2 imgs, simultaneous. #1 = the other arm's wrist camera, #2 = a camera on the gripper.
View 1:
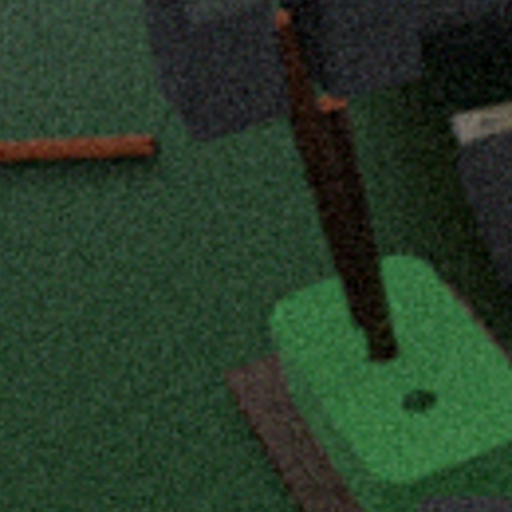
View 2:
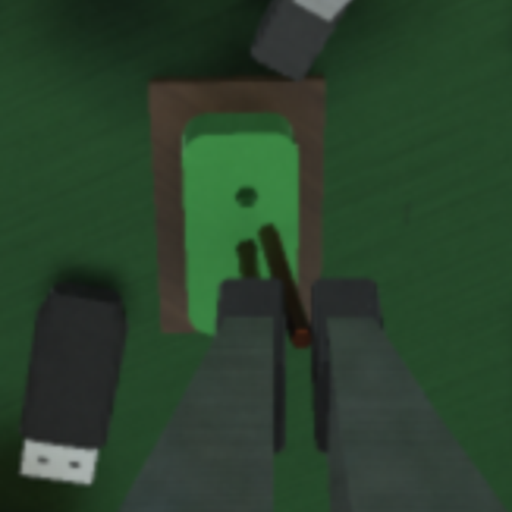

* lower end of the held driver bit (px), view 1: [369, 322]
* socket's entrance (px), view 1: [419, 400]
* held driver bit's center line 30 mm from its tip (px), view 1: [293, 75]
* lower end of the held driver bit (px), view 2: [267, 231]
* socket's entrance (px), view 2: [246, 196]
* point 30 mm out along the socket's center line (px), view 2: [256, 274]
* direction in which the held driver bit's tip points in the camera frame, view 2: [-0.13, -0.48, 0.87]
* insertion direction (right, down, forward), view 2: [-0.07, -0.48, 0.87]
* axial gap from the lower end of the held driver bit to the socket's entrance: 10.8 mm
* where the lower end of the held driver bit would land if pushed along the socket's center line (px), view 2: [263, 206]
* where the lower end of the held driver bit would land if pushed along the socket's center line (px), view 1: [387, 402]
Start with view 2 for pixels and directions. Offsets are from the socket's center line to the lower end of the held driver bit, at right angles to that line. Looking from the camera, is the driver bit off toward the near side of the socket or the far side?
Far side
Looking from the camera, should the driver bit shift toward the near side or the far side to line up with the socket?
Near side
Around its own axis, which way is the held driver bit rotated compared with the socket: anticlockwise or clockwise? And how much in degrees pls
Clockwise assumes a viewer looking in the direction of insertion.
Hard to tell from this view: probably between 30° clockwise and 10° anticlockwise. A closer look or another angle would help.
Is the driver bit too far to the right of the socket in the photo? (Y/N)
Y
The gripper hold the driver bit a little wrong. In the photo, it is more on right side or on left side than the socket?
Right side
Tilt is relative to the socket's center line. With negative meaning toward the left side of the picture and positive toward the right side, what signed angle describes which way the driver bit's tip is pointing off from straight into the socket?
-4°
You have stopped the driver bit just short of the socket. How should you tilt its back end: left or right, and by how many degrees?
Left, 4°
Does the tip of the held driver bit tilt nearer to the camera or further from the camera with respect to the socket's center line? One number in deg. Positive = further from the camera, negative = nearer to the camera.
-1
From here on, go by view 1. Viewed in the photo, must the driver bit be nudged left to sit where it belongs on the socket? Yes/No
No
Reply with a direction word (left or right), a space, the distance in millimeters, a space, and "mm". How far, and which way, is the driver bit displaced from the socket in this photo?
left 3.3 mm
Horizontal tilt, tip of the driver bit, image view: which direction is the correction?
Left
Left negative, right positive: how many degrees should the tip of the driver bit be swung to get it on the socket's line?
-4°
